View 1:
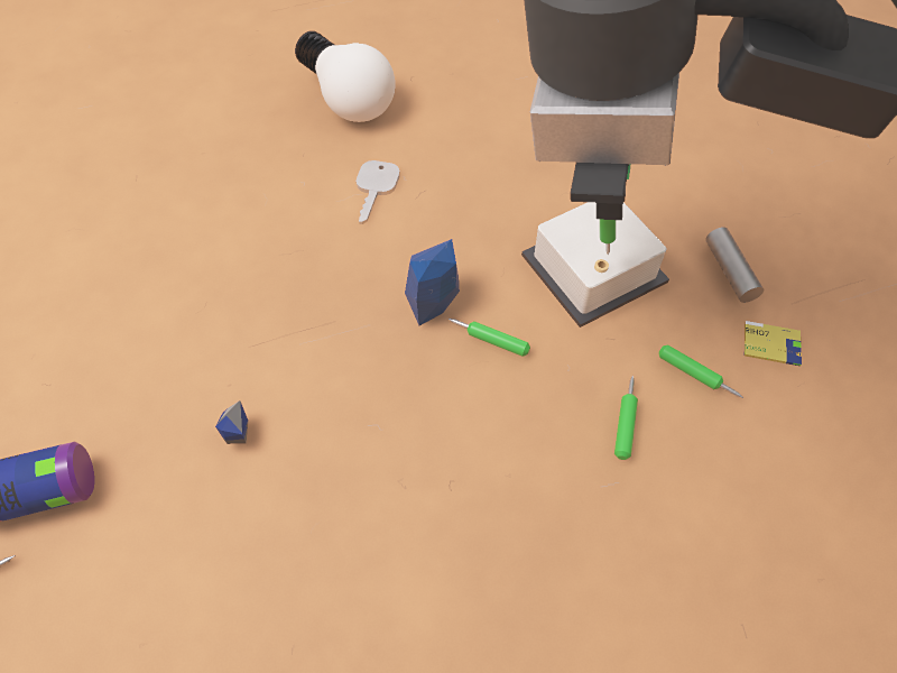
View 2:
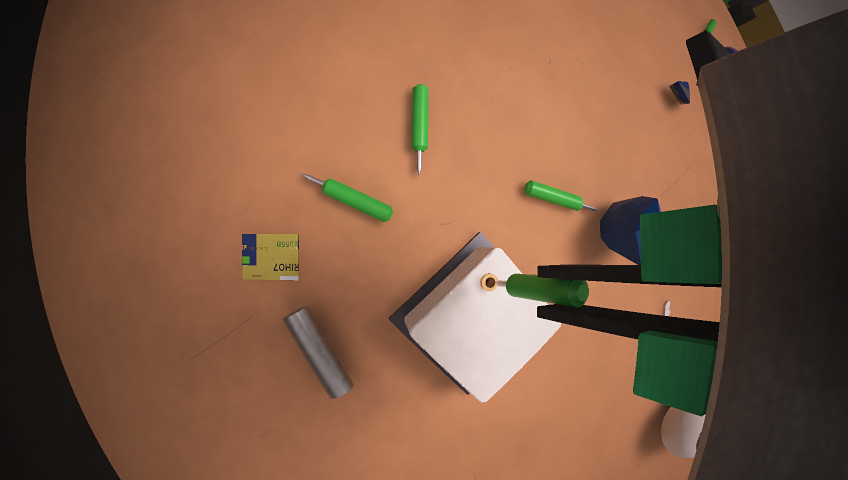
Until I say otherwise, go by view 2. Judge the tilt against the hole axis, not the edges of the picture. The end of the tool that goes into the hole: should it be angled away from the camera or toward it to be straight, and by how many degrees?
Away from the camera, 8.3°
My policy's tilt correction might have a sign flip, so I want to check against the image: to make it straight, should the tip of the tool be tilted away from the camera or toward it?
The tip should be tilted away from the camera.
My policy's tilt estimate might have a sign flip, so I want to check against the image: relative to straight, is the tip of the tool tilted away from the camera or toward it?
The tip is tilted toward the camera.
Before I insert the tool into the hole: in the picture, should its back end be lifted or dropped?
Dropped
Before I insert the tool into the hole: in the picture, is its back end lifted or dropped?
Lifted
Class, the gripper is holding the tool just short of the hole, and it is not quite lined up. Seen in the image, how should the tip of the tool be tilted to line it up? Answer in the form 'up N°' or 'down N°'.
up 5.8°
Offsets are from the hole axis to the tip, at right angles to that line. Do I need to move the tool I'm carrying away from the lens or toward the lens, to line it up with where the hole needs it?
I need to move it away from the lens.
